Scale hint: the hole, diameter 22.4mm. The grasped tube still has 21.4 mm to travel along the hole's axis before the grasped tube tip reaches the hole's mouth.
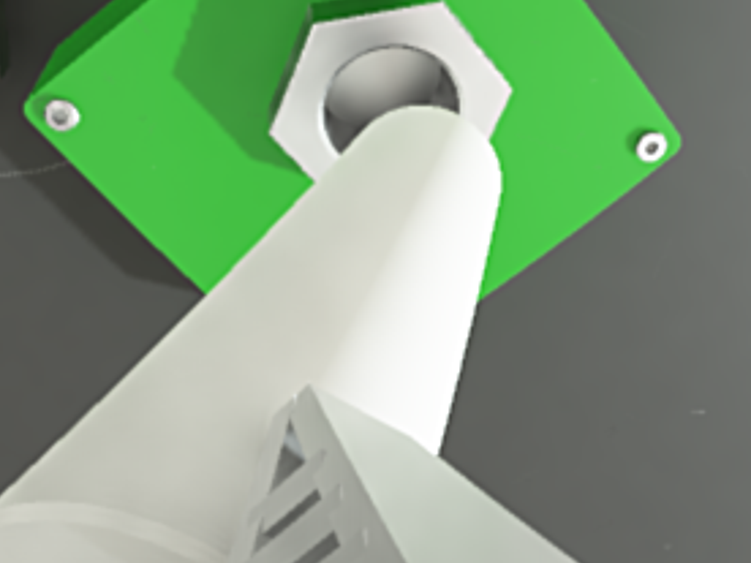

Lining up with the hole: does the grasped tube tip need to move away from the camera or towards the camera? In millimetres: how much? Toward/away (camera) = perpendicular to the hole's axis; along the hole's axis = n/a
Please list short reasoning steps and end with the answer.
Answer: Tip at (421, 181), hole at (392, 114)
Gap along the axis ≈ 21.4 mm
Pushed straight in, it lands at (400, 118)
Its miss has a component of 6.3 px away from the camera
Scale that way ≈ 5.57 px/mm
Offset = 6.3 / 5.57 = 1.1 mm
Final answer: 1.1 mm towards
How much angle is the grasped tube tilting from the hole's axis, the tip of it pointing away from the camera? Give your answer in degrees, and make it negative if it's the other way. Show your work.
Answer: Tip at (421, 181)
50 mm back along its center line: (344, 324)
If it were straight, that would be at (502, 421)
The difference has a component of 116.6 px towards the camera
At about 7.83 px/mm, that's 116.6 / 7.83 = 14.9 mm
Its tail end leans asin(14.9 / 50) = 17° that way, so its tip points away from the camera
Final answer: 17
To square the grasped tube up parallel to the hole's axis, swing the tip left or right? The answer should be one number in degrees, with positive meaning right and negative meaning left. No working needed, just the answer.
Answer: -12
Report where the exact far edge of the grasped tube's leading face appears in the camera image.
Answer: (439, 252)
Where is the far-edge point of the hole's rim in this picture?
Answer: (411, 172)
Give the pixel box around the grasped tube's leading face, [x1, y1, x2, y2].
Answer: [345, 105, 499, 254]
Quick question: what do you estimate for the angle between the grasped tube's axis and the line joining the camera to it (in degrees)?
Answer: 17
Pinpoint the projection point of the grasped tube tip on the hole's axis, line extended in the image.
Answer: (412, 177)
